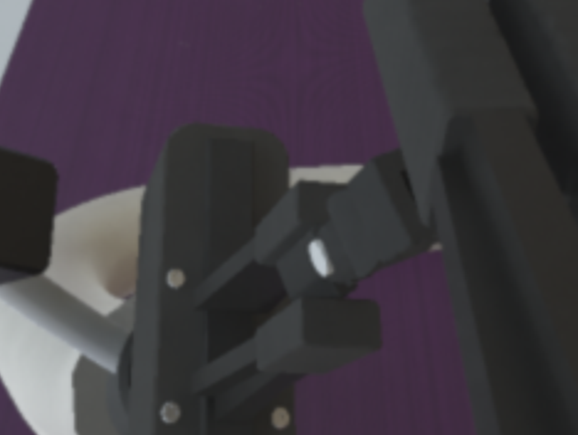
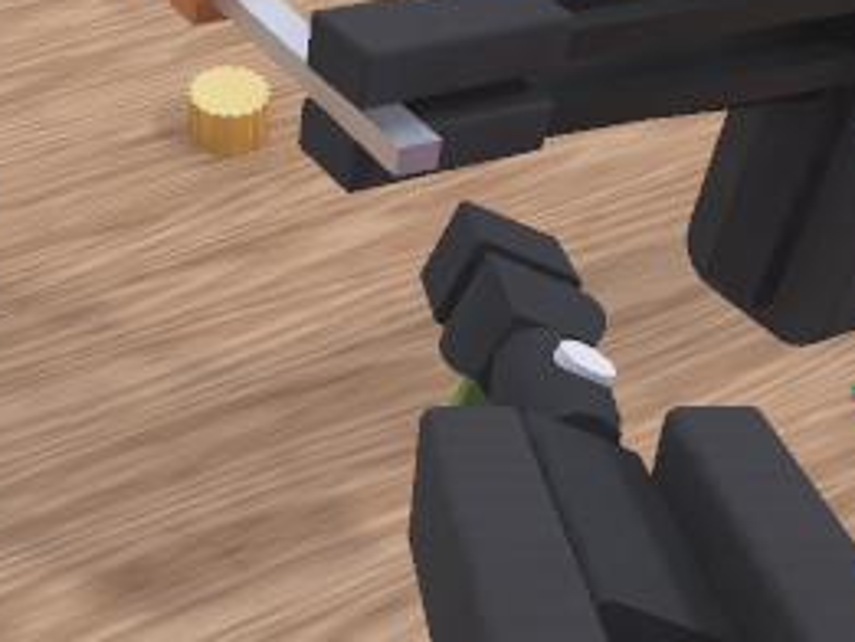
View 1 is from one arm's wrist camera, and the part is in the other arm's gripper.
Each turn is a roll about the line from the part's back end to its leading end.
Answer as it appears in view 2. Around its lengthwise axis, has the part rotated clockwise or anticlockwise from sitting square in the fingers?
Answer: clockwise

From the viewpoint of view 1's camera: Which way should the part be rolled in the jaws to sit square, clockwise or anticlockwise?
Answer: clockwise

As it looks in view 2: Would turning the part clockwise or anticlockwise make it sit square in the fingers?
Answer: anticlockwise
